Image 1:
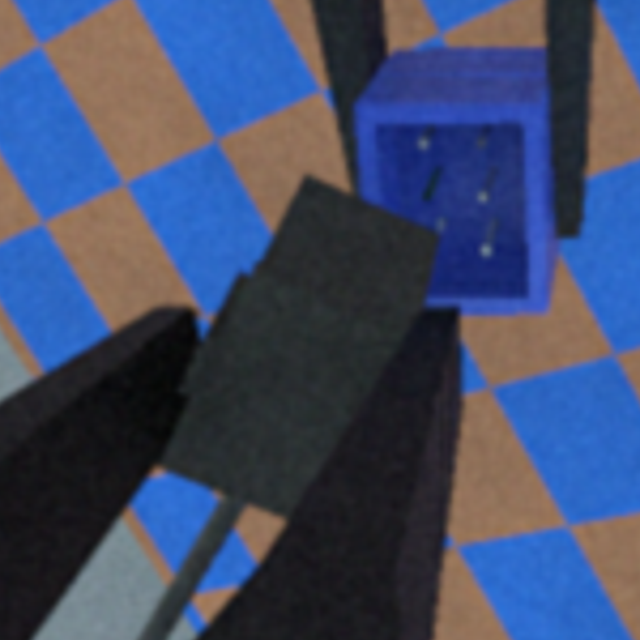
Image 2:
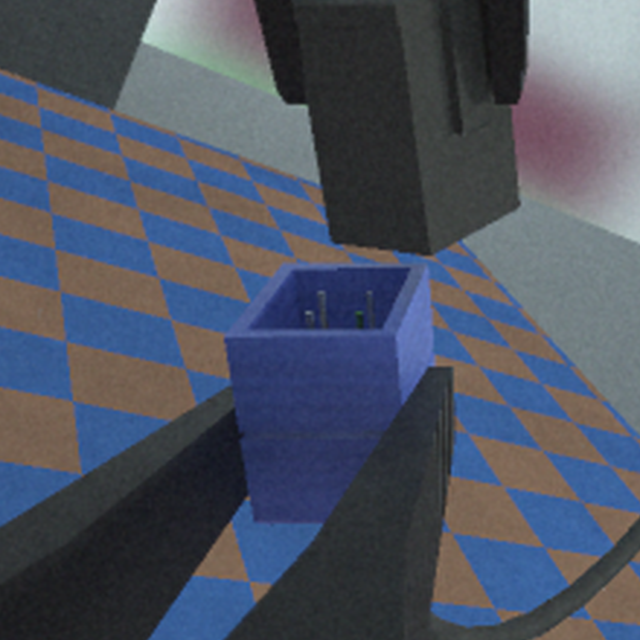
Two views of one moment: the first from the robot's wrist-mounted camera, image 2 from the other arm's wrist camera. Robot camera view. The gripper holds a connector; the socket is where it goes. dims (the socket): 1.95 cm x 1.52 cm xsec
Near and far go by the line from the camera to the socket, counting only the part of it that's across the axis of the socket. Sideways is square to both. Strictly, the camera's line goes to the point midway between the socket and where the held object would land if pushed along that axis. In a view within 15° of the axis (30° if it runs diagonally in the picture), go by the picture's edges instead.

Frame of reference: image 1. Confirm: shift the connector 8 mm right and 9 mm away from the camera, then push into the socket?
Not yet. That move goes the wrong way. Swing the connector's back end 3° left, pivoting on its leading end. Twist it 28° counterclockwise, as seen from its back end. Shift the connector 8 mm right and 9 mm toward the camera. Then push it straight in.
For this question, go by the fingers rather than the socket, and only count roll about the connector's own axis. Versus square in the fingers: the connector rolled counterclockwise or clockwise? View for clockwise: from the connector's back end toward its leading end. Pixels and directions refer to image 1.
clockwise
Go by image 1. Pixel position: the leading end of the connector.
(335, 281)
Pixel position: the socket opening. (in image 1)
(453, 212)
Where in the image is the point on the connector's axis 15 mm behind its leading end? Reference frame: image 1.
(311, 344)
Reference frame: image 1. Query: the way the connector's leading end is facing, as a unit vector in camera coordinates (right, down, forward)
[-0.07, -0.34, 0.94]
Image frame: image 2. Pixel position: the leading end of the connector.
(429, 225)
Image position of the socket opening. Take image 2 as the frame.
(334, 296)
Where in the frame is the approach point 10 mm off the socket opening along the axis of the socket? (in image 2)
(325, 217)
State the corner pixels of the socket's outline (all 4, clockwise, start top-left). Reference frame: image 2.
(293, 268), (411, 268), (382, 329), (245, 330)
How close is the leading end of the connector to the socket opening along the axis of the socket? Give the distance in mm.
7 mm
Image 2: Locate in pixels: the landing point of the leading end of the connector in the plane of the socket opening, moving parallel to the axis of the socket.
(433, 282)
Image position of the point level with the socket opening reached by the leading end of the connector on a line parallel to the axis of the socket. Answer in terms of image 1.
(350, 254)
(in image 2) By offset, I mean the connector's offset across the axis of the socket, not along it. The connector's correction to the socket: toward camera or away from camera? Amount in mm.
Toward camera, 2 mm.
